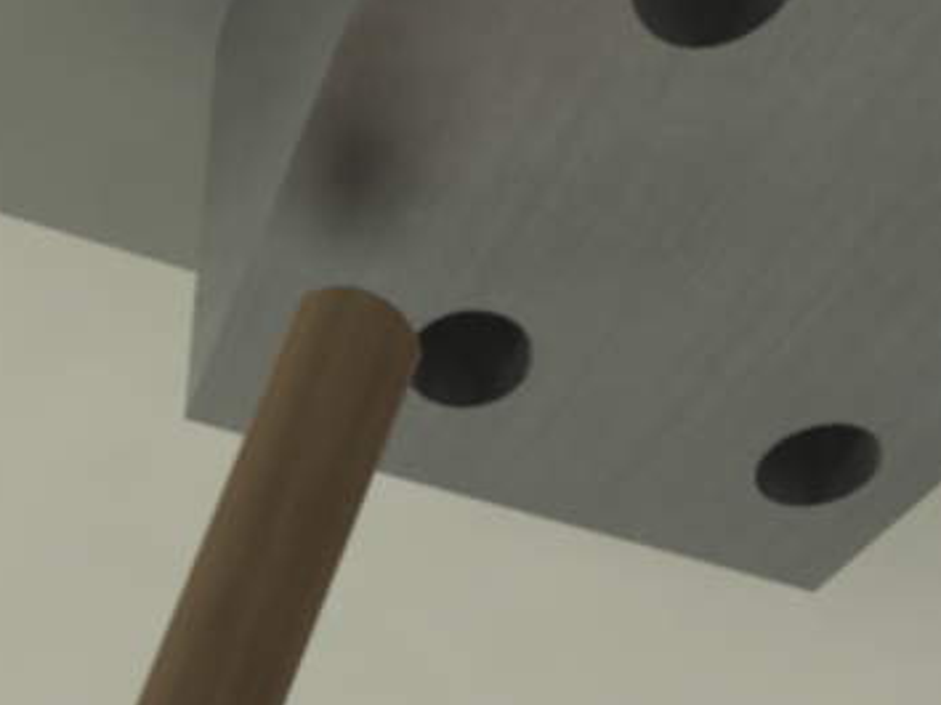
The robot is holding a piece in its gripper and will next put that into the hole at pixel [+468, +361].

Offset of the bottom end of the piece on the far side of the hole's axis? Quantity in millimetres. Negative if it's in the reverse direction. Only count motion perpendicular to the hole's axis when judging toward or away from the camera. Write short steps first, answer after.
Tip at (361, 324), hole at (468, 361)
Gap along the axis ≈ 6.8 mm
Pushed straight in, it lands at (363, 251)
Its miss has a component of 113.7 px to the near side
Scale that way ≈ 10.66 px/mm
Offset = 113.7 / 10.66 = 10.7 mm
Answer: -10.7

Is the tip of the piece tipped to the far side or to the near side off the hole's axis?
Near side

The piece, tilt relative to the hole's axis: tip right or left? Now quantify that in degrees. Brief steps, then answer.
Tip at (361, 324)
20 mm back along its center line: (260, 578)
If it were straight, that would be at (352, 561)
The difference has a component of 95.4 px left
At about 14.94 px/mm, that's 95.4 / 14.94 = 6.4 mm
Its back end leans asin(6.4 / 20) = 19° that way, so its tip points right
Answer: 19° right

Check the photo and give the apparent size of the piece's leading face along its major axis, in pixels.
111

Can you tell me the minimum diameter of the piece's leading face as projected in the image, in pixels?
66

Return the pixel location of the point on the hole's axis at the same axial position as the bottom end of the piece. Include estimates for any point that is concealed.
(467, 430)
